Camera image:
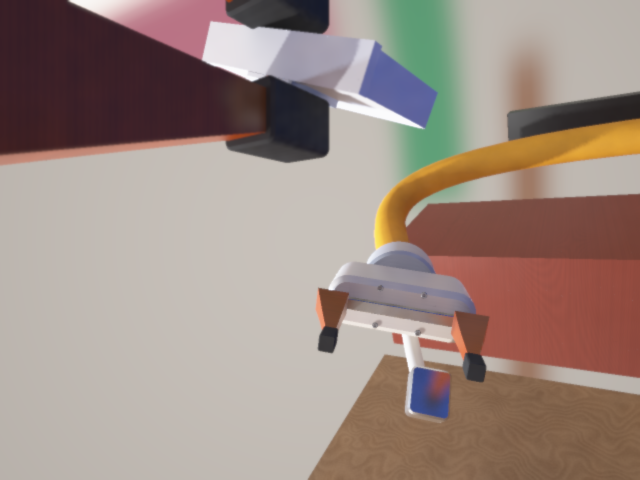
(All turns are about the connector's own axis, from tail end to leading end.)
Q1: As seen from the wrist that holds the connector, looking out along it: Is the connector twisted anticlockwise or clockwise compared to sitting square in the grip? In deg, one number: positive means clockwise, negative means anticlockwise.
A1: 22
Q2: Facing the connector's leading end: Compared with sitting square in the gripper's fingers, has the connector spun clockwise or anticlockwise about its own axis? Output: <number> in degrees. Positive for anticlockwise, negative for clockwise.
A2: 22
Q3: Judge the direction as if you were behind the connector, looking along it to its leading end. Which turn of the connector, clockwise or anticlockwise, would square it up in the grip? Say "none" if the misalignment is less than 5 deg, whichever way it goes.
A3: anticlockwise
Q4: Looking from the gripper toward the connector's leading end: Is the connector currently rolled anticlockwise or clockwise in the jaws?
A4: clockwise
